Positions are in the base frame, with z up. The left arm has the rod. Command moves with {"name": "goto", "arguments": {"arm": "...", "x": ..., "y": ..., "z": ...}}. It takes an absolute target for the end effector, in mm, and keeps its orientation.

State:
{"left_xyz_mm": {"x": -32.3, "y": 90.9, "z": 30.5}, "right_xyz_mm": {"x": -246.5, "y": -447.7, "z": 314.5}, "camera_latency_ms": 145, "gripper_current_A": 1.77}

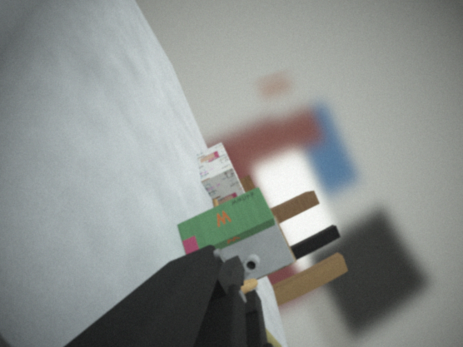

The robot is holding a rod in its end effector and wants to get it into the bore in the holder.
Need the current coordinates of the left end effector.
{"x": -32.3, "y": 90.9, "z": 30.5}

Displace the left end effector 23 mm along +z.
{"name": "goto", "arguments": {"arm": "left", "x": -32.3, "y": 90.9, "z": 53.5}}

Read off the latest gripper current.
1.77 A
